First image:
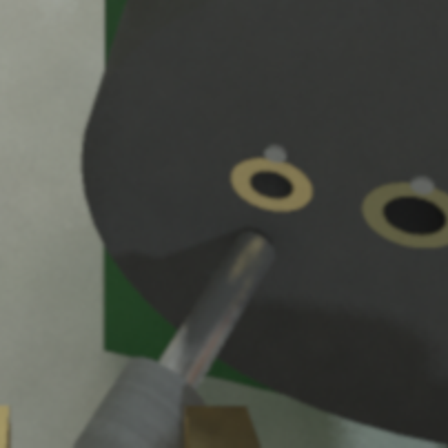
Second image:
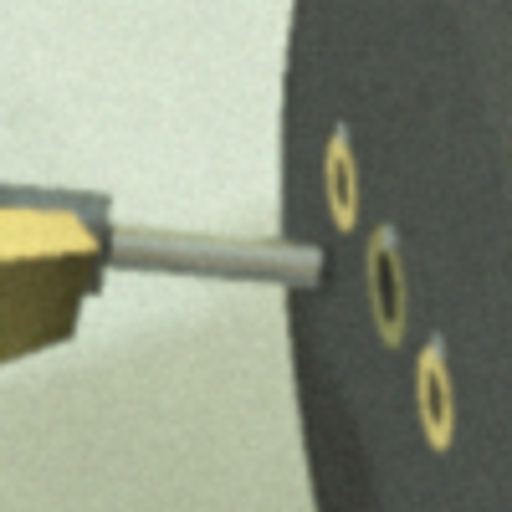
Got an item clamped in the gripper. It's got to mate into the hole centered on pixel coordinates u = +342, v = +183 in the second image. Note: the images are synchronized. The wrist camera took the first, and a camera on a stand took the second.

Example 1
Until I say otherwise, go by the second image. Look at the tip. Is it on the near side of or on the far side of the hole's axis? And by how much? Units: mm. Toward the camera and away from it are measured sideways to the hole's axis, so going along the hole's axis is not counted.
6 mm to the far side
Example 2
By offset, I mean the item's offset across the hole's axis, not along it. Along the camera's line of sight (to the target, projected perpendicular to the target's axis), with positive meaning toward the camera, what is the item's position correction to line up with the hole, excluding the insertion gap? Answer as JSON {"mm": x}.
{"mm": 6}
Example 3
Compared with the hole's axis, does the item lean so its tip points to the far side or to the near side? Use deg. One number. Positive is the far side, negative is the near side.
-13.7
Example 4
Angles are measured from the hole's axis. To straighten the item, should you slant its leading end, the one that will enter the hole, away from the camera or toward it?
away
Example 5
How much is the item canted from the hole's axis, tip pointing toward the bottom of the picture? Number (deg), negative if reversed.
+11.4
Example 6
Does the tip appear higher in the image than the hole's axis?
no
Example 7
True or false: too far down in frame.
True
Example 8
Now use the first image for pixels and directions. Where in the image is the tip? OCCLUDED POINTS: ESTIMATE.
(259, 242)
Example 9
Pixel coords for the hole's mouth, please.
(271, 184)
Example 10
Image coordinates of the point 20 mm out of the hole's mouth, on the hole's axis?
(233, 384)
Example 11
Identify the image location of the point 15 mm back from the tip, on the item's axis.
(183, 366)
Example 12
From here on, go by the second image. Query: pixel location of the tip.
(326, 265)
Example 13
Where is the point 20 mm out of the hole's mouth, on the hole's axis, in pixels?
(96, 209)
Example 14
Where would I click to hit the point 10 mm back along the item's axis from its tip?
(203, 253)
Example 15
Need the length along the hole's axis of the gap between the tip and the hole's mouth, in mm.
1
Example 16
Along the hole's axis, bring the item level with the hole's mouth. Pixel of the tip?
(333, 264)
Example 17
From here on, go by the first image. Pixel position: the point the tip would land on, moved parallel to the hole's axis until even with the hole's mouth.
(260, 237)
